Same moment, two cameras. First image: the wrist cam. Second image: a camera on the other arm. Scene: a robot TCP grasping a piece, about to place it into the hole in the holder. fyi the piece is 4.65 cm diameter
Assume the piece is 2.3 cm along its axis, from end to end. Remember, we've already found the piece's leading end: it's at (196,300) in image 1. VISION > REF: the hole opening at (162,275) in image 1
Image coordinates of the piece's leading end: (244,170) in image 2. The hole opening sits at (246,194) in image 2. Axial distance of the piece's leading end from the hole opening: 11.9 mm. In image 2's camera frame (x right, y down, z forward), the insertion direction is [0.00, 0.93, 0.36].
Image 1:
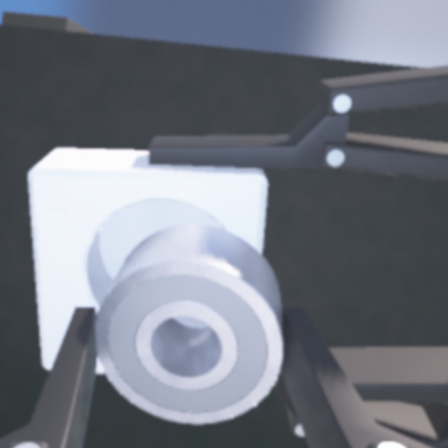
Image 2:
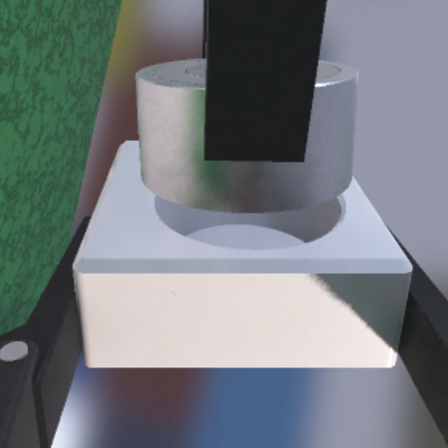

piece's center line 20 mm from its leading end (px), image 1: (187,341)
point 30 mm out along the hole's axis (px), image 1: (152,327)
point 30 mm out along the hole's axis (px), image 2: (250,80)
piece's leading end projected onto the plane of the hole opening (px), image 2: (242,216)
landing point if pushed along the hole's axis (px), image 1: (196,281)
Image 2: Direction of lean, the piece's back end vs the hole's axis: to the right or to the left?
left
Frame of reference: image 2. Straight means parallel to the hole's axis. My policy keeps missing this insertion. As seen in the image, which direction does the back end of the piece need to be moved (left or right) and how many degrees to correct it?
Right, 1.8 degrees
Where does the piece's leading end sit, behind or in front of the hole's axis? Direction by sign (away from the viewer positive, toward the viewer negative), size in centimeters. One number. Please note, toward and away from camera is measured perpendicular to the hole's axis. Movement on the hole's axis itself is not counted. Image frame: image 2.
-1.1
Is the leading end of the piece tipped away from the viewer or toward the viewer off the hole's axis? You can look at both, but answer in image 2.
toward
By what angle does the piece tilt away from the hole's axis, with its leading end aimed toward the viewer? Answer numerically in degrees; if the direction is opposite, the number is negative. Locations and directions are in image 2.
+5.2
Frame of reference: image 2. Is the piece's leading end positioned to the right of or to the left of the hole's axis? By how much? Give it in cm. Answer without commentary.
left, 0.1 cm
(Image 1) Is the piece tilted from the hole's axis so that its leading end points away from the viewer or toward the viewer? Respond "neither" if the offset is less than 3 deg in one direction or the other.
neither
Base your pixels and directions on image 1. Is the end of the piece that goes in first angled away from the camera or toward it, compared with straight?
toward
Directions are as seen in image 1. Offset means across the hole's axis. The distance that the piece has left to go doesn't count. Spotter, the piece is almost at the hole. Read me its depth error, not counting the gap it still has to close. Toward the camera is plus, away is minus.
-1 mm
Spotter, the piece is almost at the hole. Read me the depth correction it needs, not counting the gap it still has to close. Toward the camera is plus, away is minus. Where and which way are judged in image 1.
+1 mm
